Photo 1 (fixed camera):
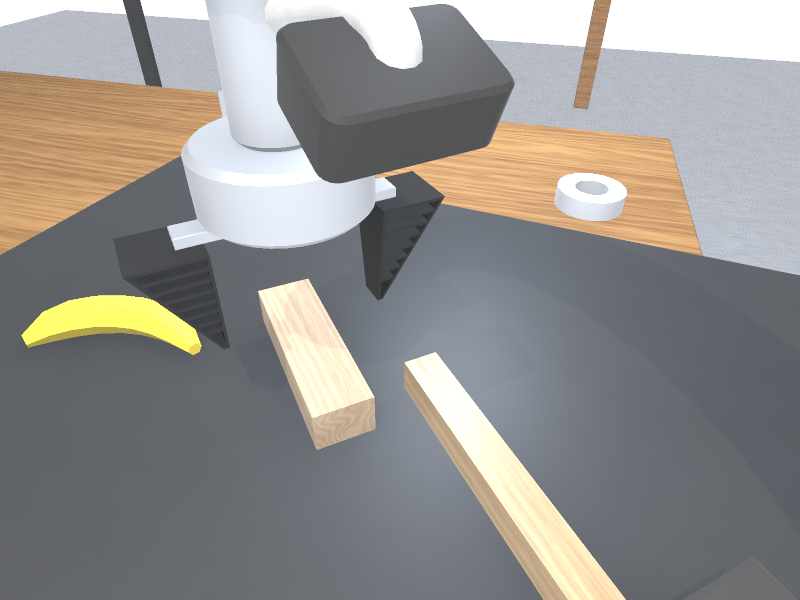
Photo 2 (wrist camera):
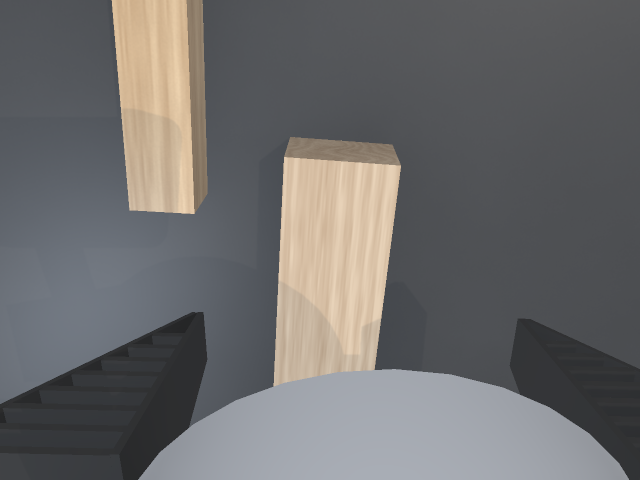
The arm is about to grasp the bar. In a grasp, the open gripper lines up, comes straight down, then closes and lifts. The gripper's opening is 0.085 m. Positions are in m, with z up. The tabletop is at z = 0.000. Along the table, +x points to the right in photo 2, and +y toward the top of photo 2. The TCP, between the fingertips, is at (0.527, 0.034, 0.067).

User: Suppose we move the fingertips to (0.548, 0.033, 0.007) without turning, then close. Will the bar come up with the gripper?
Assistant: No.

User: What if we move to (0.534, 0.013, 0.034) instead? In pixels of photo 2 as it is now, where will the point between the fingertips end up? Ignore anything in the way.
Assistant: (373, 336)

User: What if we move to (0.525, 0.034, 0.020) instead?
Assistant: (347, 264)
